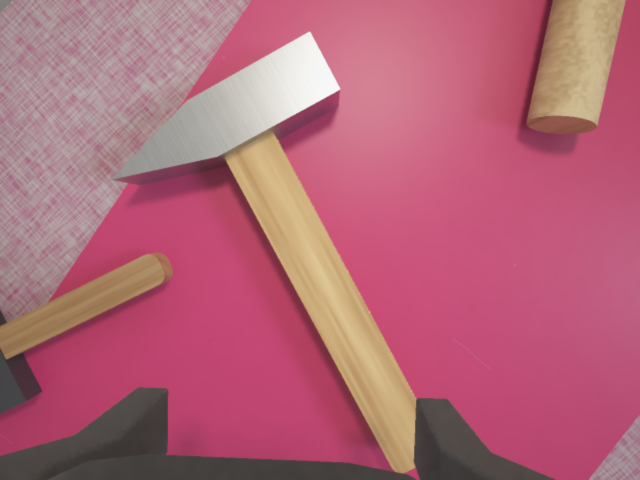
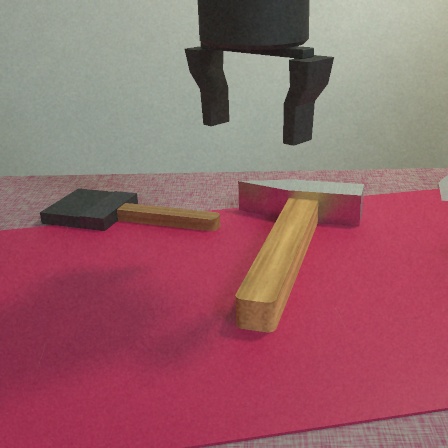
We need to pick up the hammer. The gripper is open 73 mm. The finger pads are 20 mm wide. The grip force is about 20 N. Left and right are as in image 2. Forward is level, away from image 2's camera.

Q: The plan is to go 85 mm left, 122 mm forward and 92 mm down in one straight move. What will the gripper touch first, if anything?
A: Nothing
